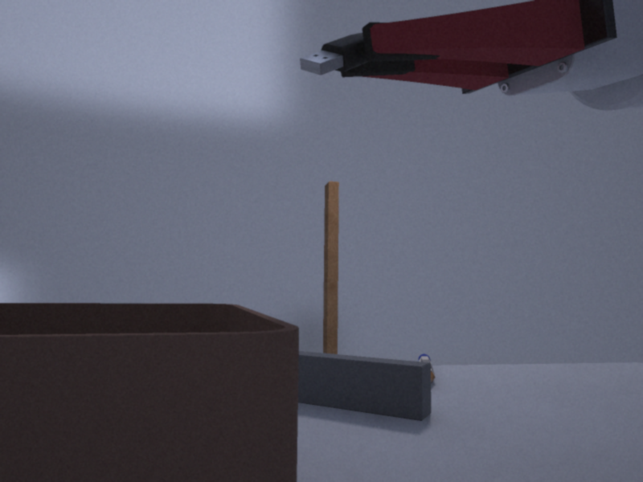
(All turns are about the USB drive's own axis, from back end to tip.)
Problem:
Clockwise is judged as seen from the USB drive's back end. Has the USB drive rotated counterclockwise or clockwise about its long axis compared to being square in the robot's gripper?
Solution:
counterclockwise
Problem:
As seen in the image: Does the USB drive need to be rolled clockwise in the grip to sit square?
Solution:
no
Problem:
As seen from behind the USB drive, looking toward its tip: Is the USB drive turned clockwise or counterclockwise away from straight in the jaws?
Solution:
counterclockwise
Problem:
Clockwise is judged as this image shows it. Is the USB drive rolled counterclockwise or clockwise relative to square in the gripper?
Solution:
clockwise
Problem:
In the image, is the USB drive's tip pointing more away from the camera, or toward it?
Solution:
toward
